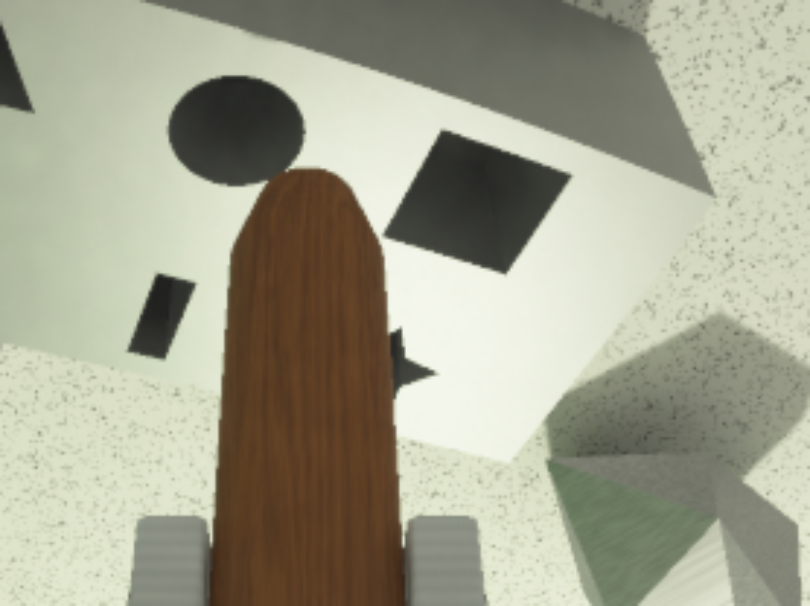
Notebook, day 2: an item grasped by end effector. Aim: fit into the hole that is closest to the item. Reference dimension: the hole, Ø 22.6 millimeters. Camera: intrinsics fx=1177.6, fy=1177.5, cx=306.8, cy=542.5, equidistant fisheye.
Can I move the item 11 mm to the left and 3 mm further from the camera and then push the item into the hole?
Yes. It's already straight, so go ahead.

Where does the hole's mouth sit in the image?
(236, 132)

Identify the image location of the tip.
(307, 206)

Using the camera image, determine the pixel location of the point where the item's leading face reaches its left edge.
(257, 205)

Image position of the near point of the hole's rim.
(235, 75)

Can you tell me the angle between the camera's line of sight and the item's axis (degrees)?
39

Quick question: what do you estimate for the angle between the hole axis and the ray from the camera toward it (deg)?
35

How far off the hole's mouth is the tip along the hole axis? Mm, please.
23 mm

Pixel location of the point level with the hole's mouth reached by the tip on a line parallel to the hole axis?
(304, 120)
